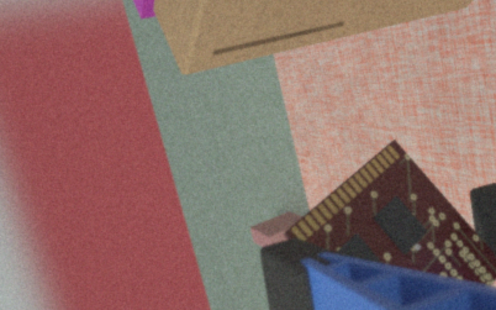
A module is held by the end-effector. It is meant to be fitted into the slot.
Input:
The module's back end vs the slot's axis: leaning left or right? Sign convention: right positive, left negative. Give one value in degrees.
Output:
14

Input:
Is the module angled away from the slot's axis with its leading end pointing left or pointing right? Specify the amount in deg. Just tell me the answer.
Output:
14 degrees left

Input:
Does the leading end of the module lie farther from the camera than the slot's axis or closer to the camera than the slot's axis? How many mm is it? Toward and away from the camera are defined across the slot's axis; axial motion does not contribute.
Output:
4 mm closer

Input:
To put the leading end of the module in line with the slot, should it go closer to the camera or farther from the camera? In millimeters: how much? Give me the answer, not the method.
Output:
4 mm farther

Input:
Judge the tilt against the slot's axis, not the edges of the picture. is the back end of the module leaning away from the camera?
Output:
yes

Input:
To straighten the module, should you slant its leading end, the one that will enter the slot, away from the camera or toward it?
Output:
away

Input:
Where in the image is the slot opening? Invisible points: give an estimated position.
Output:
(283, 37)

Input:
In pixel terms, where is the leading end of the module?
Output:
(342, 182)

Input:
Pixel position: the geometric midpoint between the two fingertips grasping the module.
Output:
(396, 251)

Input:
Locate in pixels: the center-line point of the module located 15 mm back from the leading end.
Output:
(387, 235)

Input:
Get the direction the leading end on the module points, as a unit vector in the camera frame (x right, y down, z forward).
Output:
[-0.65, -0.76, 0.10]

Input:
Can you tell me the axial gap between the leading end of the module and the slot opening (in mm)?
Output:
40

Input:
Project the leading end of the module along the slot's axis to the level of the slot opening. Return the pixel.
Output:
(268, 36)

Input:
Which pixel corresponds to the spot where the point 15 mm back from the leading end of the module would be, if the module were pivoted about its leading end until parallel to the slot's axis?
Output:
(373, 244)

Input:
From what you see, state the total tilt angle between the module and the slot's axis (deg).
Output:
16
